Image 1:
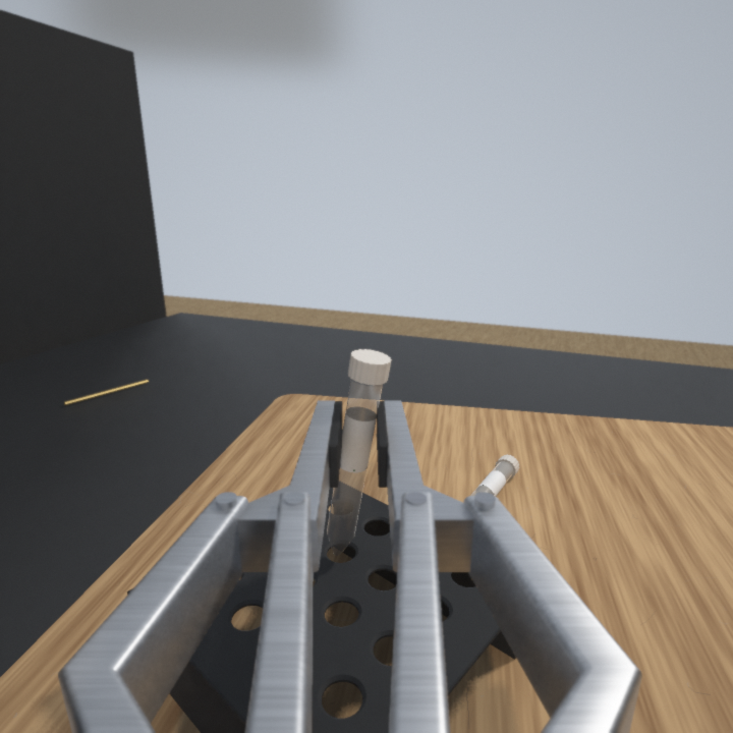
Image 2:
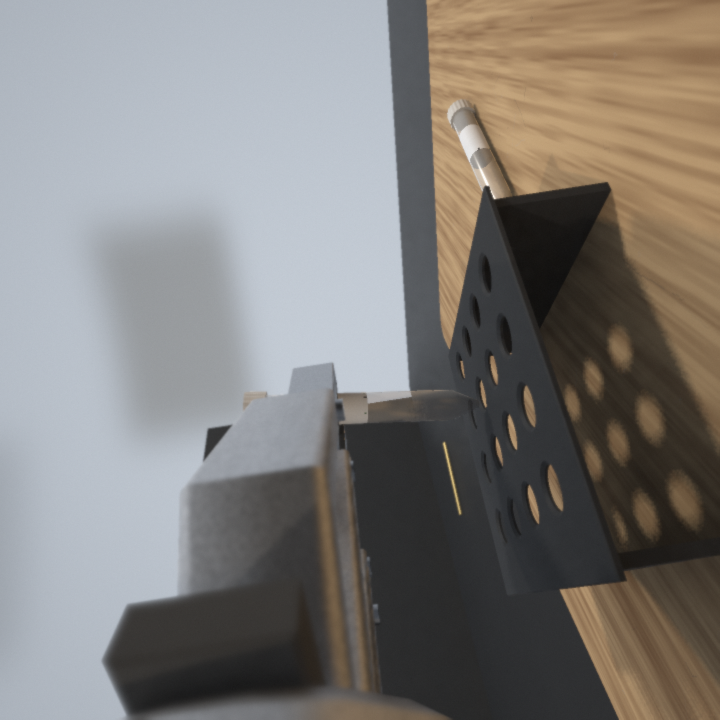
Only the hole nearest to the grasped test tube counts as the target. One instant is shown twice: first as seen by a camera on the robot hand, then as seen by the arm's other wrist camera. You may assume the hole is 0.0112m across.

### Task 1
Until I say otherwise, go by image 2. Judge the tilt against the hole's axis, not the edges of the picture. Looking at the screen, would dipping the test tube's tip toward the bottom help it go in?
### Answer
No
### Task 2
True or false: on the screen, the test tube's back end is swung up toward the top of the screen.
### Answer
True
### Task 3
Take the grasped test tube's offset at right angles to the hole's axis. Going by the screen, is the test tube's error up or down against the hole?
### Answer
The error is down on the screen.
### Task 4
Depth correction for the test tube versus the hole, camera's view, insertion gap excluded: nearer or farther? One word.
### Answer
farther
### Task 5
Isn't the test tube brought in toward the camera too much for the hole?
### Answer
Yes
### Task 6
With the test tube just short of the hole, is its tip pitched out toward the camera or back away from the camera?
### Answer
Back away from the camera
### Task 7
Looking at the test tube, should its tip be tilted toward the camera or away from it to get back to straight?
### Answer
toward
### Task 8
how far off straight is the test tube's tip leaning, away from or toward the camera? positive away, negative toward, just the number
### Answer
+7°
